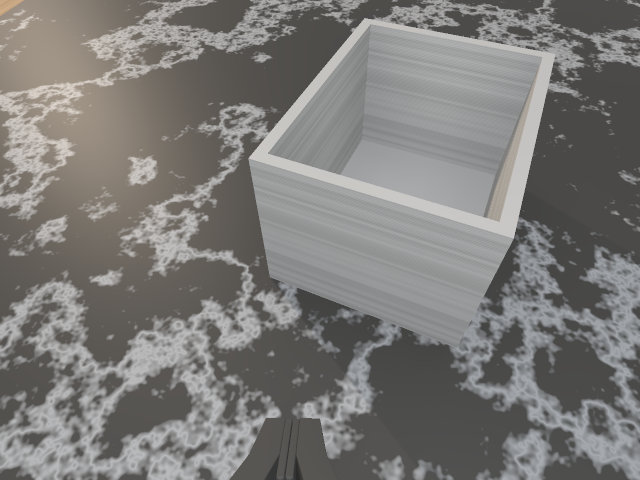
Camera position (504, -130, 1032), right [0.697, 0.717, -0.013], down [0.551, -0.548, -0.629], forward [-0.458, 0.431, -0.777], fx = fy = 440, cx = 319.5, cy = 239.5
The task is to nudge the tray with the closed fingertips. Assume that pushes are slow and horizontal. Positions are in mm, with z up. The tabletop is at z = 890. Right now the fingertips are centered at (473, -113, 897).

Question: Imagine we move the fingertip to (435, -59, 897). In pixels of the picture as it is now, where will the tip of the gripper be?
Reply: (331, 259)

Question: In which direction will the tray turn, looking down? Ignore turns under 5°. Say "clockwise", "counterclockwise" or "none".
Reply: clockwise
